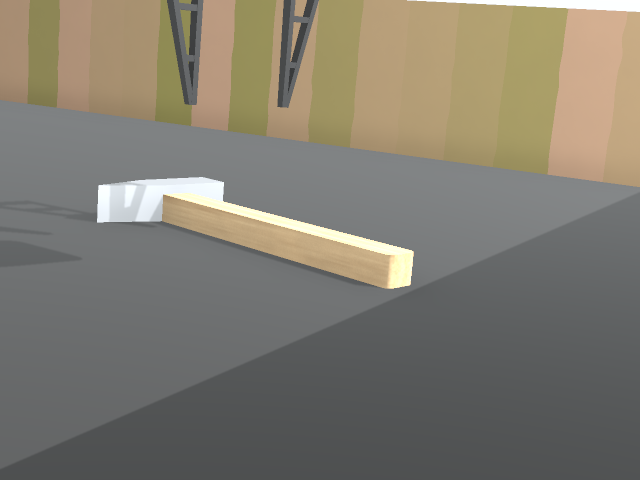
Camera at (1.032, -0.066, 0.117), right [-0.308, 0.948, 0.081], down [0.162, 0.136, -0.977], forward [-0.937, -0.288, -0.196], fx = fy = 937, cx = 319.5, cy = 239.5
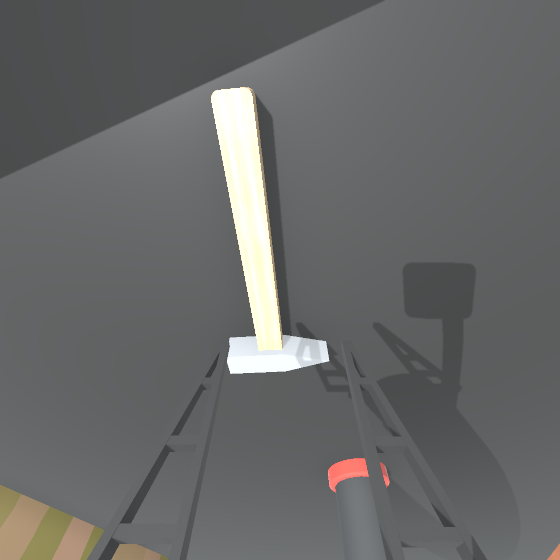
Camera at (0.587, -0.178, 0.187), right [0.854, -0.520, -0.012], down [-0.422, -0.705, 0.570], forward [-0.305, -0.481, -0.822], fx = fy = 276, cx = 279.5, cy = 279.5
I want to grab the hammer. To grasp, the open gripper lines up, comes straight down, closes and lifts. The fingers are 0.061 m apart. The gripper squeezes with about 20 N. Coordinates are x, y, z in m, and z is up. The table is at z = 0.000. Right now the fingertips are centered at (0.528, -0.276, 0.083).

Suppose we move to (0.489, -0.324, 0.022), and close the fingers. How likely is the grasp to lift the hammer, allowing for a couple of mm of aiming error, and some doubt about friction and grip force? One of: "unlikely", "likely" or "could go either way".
unlikely

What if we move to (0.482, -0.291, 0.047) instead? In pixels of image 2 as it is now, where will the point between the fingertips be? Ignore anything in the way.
(240, 340)

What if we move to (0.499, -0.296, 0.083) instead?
(260, 379)
